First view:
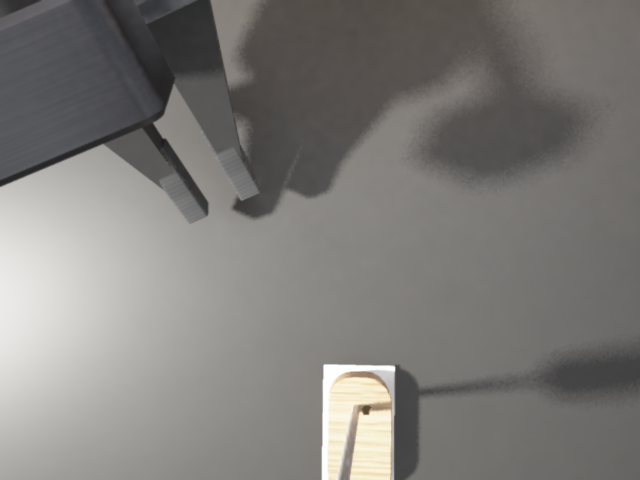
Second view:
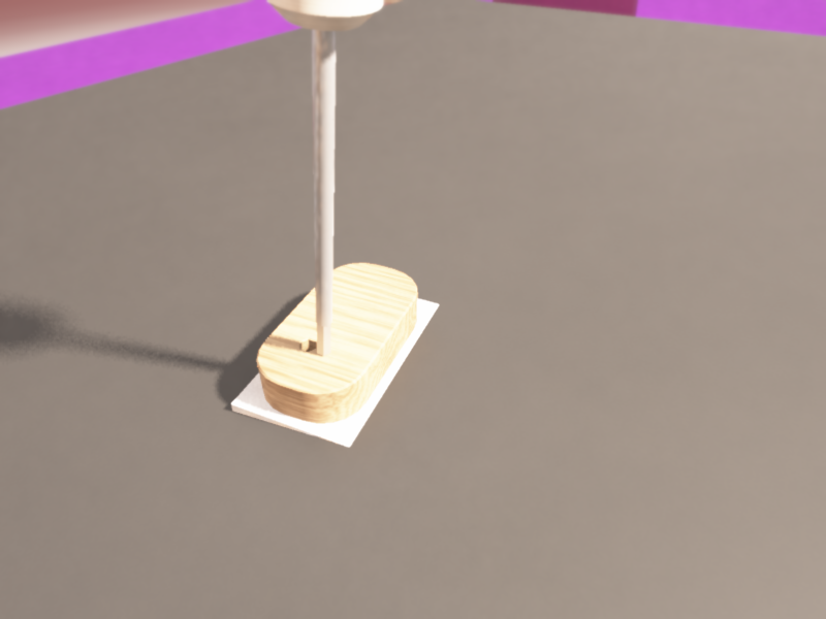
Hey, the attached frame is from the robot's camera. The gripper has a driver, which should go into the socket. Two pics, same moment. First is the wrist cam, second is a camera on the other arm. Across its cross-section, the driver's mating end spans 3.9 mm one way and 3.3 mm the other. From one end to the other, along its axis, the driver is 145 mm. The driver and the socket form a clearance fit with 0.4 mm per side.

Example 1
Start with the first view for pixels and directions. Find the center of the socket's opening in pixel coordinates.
[366, 410]
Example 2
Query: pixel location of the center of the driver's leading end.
[355, 408]
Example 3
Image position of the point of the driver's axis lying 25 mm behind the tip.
[351, 432]
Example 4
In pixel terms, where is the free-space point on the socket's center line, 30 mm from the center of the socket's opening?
[371, 439]
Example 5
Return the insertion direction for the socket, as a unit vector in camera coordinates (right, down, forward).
[0.05, 0.04, 1.00]
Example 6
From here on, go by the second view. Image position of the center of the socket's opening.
[308, 344]
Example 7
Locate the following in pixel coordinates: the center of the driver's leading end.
[323, 350]
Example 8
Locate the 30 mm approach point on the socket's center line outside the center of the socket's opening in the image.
[293, 242]
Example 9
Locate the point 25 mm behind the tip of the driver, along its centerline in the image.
[323, 270]
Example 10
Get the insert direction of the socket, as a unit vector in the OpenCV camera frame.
[-0.01, 0.78, 0.63]
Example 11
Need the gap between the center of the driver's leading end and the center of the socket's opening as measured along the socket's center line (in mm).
0
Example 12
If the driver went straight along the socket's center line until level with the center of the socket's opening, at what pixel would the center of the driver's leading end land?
[324, 351]
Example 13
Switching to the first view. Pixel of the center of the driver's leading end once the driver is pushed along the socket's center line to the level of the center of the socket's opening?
[355, 408]
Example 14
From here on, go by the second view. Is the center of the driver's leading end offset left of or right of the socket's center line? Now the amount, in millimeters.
4 mm right
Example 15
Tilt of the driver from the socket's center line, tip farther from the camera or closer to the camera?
Farther
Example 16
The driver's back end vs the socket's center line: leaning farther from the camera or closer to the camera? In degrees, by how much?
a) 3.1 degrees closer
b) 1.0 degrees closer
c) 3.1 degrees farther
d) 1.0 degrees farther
a
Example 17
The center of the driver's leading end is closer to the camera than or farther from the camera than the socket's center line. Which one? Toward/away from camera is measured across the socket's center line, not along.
Closer
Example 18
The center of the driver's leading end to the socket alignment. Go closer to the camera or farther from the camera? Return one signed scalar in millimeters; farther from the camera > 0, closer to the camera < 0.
3
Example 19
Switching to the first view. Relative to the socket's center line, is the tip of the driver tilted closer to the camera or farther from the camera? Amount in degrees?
0.7 degrees farther
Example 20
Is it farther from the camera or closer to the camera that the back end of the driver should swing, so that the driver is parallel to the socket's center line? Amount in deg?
0.7 degrees farther
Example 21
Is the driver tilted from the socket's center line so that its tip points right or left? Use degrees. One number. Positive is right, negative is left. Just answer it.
5.5
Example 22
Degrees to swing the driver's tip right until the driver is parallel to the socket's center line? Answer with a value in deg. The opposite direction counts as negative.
-5.5
